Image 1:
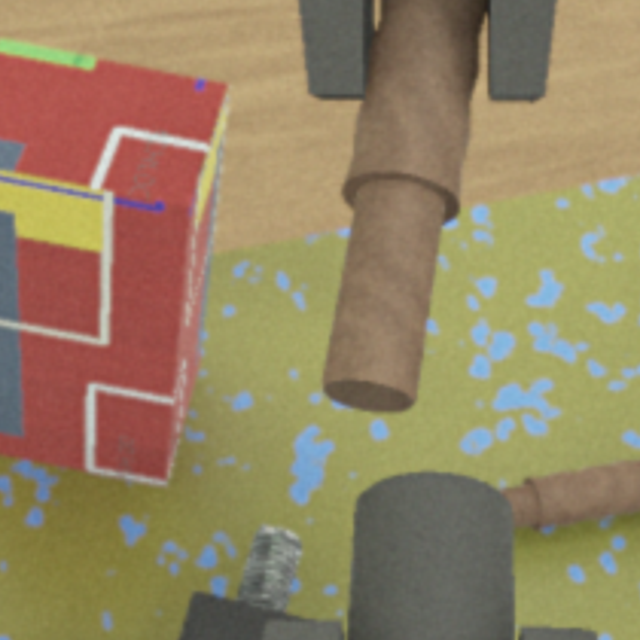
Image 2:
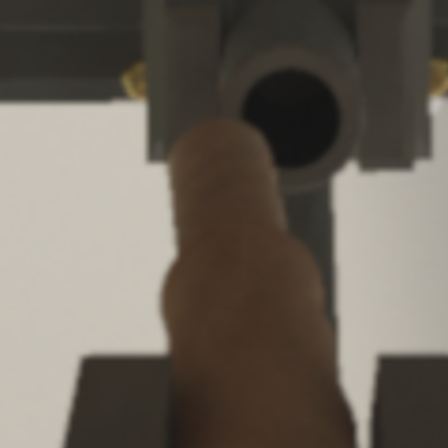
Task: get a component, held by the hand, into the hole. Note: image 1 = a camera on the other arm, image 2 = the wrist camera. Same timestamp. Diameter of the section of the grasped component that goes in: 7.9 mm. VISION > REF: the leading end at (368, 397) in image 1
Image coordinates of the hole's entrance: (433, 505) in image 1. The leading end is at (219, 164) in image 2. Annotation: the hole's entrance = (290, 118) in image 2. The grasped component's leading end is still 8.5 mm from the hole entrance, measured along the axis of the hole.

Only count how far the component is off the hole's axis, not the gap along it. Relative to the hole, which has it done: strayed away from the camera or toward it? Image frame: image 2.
away
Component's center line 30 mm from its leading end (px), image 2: (260, 417)
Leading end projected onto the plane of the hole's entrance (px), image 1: (361, 498)
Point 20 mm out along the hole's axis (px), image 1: (438, 284)
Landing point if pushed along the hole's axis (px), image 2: (222, 131)
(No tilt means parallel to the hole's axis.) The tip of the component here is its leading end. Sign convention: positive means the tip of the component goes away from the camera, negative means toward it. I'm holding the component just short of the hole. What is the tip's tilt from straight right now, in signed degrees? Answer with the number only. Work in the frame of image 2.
-10
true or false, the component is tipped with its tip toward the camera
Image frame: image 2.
true
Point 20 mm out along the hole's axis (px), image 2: (292, 204)
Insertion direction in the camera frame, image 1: [-0.03, 0.70, -0.71]
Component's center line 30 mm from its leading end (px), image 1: (420, 85)
